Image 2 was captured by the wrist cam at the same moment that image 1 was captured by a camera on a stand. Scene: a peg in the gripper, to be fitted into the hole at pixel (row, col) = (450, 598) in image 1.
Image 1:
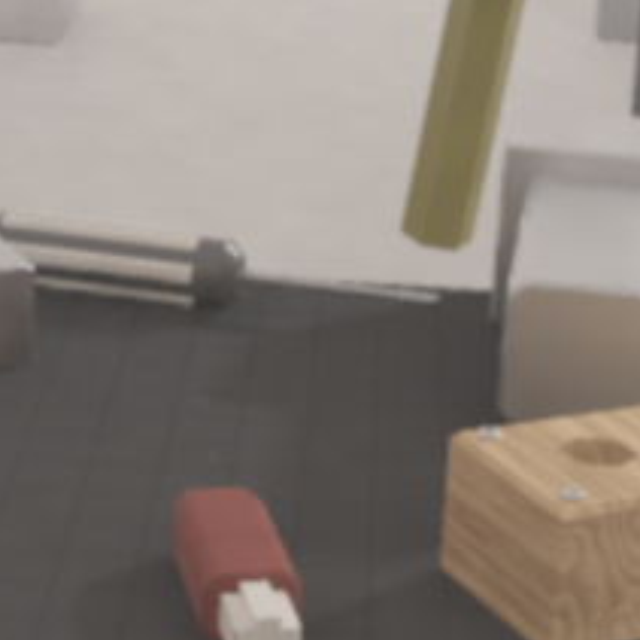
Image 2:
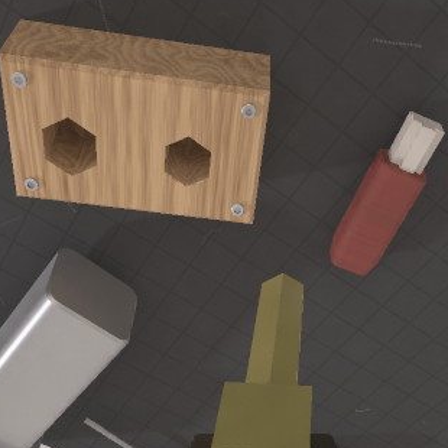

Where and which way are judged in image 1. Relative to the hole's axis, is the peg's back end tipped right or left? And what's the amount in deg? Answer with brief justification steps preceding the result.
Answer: Leading end at [435, 237]
30 mm back along its center line: [468, 85]
If it were straight, that would be at [446, 79]
The difference has a component of 22.5 px right
At about 5.52 px/mm, that's 22.5 / 5.52 = 4.1 mm
Its back end leans asin(4.1 / 30) = 8° that way, so its leading end points left
Answer: 8 degrees right
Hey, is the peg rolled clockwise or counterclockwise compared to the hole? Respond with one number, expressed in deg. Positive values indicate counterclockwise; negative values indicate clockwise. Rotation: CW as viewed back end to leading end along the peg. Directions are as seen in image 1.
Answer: 8
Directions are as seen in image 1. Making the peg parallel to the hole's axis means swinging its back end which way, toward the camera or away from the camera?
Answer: Away
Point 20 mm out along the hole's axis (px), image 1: [607, 352]
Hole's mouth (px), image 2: [187, 162]
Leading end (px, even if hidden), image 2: [282, 294]
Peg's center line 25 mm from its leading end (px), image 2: [277, 341]
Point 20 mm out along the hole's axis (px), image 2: [182, 195]
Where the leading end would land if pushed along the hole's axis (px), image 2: [280, 219]
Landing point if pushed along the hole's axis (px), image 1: [420, 443]
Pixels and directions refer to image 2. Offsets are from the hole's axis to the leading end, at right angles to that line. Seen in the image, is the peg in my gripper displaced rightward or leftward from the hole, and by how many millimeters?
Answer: Rightward, 30.0 mm
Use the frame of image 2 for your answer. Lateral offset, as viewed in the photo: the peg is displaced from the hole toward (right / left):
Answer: Right
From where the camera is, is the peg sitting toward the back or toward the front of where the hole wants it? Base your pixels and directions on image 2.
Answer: back
